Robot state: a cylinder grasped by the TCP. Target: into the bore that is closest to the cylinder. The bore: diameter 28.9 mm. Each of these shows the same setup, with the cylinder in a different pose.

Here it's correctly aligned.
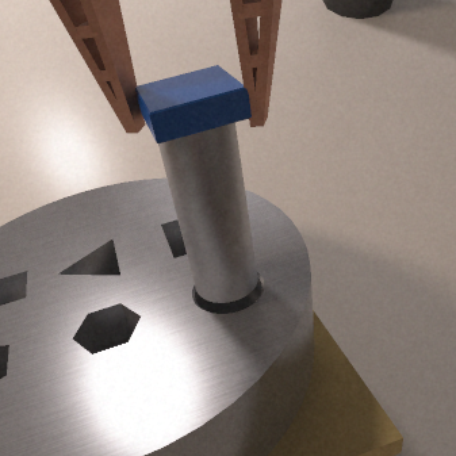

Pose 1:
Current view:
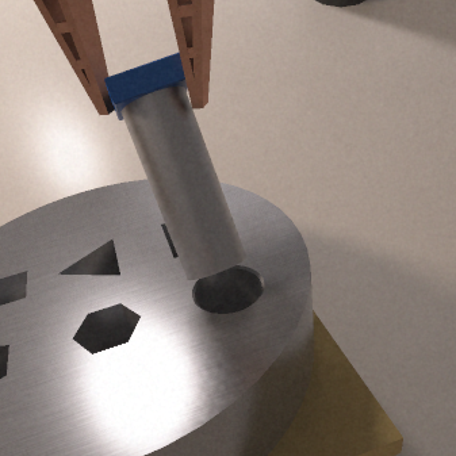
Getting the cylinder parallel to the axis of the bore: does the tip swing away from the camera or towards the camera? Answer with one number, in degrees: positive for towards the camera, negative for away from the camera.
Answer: -28.3
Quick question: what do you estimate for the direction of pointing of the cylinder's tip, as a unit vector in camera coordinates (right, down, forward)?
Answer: [0.35, 0.92, 0.18]

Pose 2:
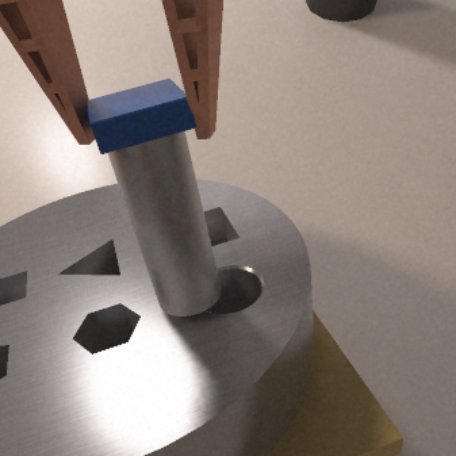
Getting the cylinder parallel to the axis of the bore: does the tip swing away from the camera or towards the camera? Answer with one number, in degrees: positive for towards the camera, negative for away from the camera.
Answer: -3.1
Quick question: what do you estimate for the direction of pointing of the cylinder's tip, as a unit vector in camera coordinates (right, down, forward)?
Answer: [0.18, 0.79, 0.59]
